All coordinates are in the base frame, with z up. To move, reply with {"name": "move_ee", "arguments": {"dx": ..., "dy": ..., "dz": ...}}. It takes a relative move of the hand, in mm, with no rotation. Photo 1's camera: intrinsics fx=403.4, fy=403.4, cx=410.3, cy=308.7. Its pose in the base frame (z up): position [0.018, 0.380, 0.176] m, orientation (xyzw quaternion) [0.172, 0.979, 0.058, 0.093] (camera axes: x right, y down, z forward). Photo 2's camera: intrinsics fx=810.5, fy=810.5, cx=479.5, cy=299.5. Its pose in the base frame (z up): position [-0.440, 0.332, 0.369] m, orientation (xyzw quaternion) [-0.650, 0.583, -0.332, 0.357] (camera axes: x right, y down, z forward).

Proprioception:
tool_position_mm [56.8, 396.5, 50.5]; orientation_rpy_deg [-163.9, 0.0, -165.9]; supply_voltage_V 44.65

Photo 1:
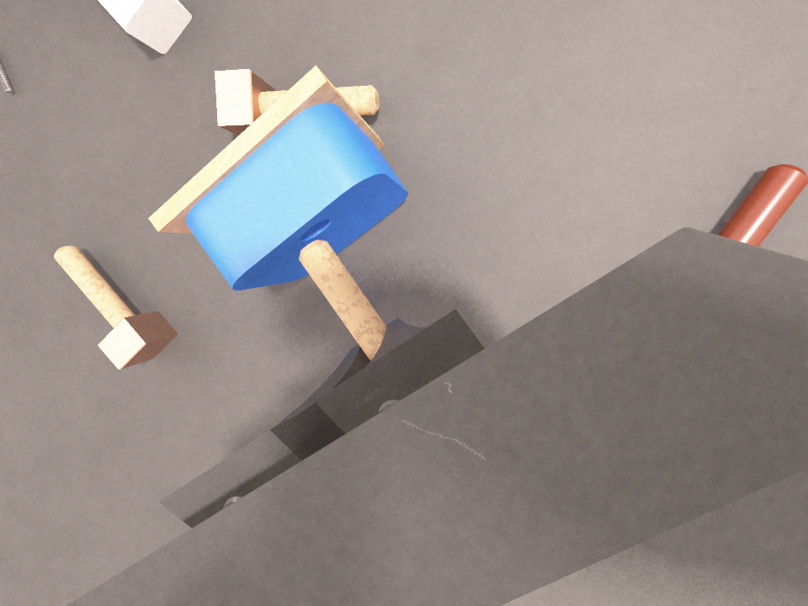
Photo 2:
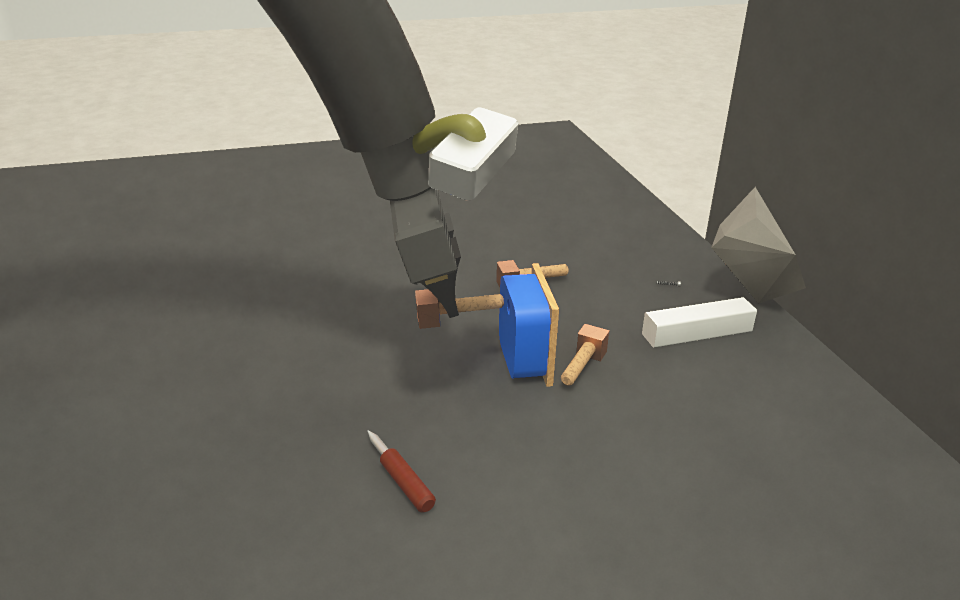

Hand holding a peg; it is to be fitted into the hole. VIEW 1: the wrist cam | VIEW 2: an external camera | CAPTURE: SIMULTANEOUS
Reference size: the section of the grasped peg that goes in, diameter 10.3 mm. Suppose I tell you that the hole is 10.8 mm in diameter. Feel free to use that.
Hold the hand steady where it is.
{"name": "move_ee", "arguments": {"dx": 0.0, "dy": 0.0, "dz": 0.0}}
